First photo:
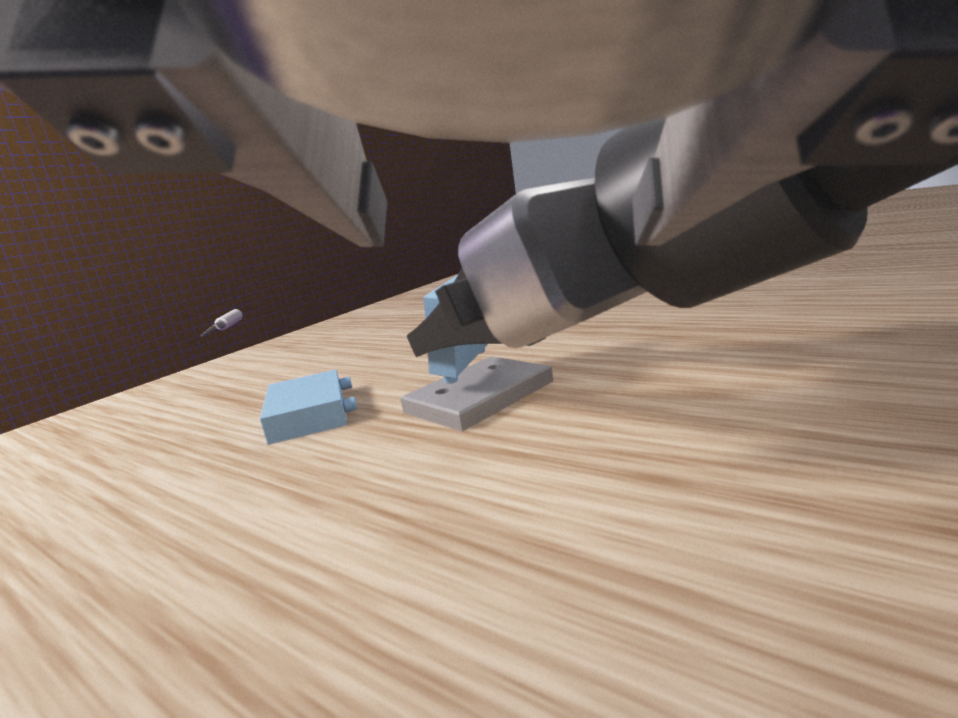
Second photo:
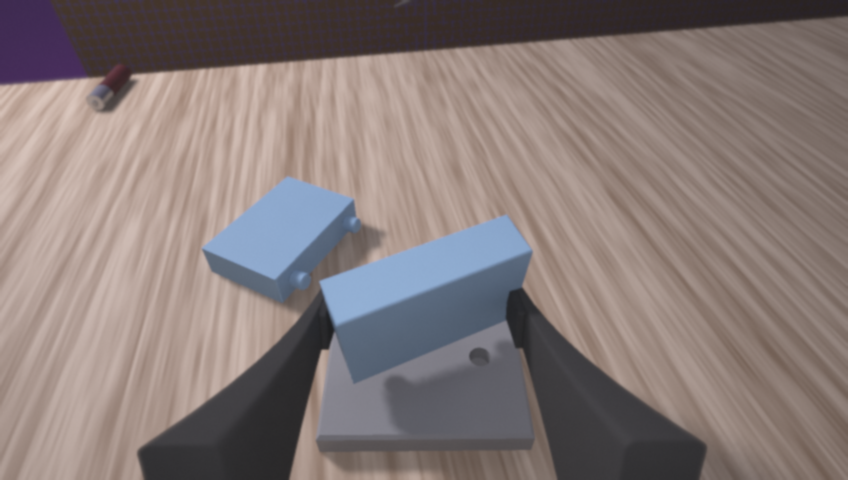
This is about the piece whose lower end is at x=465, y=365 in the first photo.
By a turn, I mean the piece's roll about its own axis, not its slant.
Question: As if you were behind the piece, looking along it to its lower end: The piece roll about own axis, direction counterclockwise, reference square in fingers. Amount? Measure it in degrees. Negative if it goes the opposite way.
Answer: +24
